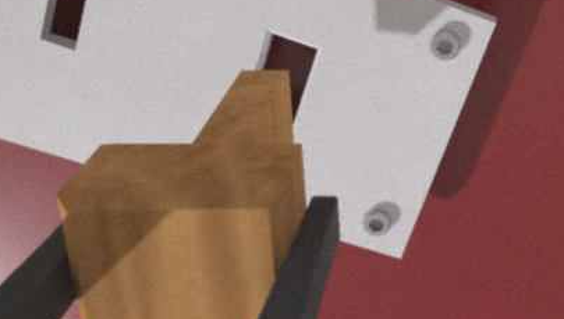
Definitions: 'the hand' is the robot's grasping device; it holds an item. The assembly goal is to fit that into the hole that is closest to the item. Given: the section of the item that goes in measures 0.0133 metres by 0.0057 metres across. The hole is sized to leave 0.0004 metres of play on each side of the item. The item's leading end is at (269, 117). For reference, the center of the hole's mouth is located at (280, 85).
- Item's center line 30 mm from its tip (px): (199, 251)
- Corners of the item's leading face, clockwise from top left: (241, 70), (288, 70), (295, 163), (250, 163)
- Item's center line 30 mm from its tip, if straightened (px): (182, 256)
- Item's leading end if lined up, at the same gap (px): (256, 121)
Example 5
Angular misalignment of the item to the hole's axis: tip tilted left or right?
Left
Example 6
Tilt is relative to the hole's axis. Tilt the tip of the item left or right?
Right
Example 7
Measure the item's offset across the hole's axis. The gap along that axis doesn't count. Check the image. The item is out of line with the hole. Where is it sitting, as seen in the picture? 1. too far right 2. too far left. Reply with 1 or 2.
1
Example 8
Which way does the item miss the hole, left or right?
right
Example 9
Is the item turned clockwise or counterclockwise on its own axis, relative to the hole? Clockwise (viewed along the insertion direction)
Counterclockwise
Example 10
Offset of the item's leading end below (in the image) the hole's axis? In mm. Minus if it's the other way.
-0.5
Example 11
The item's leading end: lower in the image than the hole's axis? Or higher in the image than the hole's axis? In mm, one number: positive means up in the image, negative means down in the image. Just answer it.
0.5
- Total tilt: 3.4°
